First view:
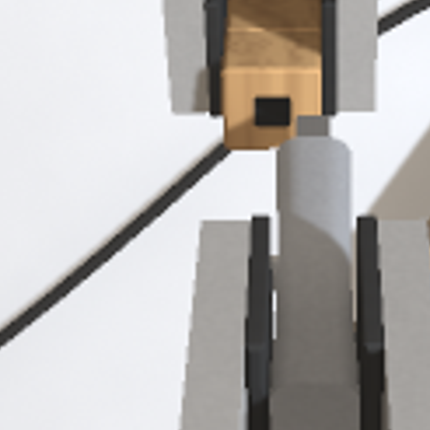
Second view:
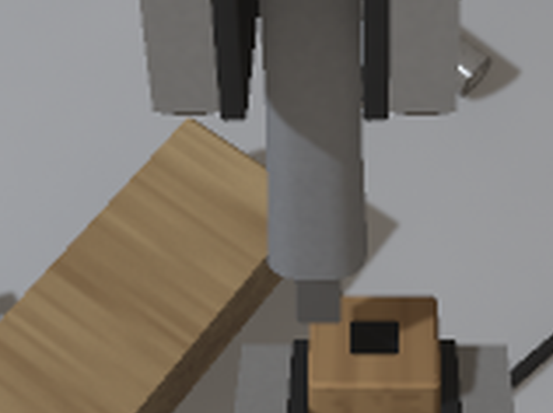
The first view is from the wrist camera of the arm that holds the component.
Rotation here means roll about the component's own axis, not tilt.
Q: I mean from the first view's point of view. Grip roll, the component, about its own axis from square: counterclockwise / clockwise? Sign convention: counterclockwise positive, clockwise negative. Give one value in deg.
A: 0
